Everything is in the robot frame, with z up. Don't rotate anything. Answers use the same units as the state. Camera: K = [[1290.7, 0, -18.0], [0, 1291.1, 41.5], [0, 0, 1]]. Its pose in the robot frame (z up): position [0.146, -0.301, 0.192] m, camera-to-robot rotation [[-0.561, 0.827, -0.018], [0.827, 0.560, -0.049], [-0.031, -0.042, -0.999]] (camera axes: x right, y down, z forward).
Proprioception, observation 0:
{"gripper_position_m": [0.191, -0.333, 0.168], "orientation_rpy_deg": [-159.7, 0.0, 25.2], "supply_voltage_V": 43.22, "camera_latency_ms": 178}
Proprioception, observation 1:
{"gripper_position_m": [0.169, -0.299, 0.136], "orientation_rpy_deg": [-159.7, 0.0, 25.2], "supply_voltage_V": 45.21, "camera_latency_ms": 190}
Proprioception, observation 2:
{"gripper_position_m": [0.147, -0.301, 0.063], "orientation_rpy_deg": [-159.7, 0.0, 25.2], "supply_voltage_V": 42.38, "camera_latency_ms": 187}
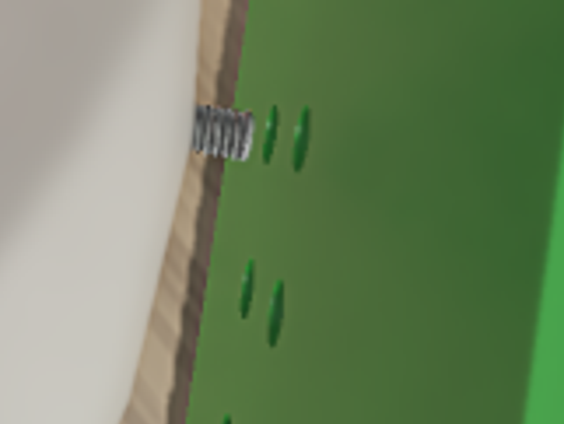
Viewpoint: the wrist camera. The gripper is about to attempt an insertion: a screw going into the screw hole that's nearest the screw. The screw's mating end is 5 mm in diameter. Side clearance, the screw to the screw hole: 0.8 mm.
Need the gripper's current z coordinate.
0.063
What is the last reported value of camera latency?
187 ms
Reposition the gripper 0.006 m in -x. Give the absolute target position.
[0.141, -0.301, 0.063]
